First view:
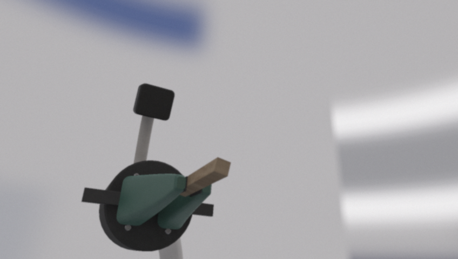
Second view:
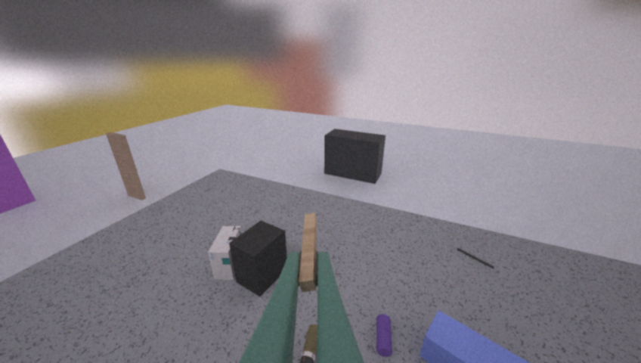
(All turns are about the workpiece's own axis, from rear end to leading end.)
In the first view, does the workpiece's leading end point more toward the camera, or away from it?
Toward
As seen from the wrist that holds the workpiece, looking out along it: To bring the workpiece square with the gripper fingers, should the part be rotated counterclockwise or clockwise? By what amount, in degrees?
Clockwise, 11°
